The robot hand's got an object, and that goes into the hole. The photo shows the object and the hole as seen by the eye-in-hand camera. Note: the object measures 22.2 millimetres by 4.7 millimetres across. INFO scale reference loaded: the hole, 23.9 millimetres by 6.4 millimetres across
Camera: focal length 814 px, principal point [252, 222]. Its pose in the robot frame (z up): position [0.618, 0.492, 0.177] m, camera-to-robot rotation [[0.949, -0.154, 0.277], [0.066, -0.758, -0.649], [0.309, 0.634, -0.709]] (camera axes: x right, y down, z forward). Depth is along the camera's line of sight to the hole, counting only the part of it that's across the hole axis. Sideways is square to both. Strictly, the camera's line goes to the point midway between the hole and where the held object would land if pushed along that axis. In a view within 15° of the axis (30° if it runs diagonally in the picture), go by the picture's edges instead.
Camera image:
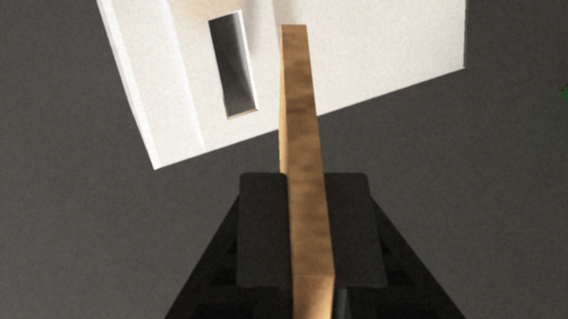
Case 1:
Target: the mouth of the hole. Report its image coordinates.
[233, 67]
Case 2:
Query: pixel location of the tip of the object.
[291, 77]
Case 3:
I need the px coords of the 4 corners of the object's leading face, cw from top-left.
[281, 23], [306, 23], [301, 126], [278, 126]
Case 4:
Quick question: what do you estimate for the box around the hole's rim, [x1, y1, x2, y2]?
[208, 12, 256, 118]
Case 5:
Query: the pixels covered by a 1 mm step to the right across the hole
4.8
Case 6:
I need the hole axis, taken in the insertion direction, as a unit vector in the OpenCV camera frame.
[-0.31, -0.63, 0.71]
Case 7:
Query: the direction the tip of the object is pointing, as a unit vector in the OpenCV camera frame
[0.00, -0.61, 0.79]
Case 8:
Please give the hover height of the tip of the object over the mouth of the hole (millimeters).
13 mm
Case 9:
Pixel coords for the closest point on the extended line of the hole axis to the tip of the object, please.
[253, 101]
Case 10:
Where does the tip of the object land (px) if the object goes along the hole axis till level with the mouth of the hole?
[269, 44]
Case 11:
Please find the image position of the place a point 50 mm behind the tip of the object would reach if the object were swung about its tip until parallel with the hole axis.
[405, 244]
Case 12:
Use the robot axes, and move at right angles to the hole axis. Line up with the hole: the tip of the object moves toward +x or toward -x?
-x
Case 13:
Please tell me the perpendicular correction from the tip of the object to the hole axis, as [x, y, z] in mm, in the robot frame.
[-7.5, -4.6, 0.0]
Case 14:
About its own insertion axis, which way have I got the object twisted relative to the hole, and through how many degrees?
Clockwise, through 10 degrees.
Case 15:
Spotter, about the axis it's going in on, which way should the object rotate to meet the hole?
Counterclockwise
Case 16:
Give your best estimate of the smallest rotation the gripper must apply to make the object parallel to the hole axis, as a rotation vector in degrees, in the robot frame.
[3, 18, 0]
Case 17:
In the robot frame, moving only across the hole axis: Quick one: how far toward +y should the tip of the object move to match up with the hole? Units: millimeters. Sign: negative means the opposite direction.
-5
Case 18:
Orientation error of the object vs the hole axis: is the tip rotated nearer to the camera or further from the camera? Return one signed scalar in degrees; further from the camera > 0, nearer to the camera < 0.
12
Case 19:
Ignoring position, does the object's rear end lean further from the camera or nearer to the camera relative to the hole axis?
Nearer
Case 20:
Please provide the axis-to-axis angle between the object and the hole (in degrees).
19 degrees
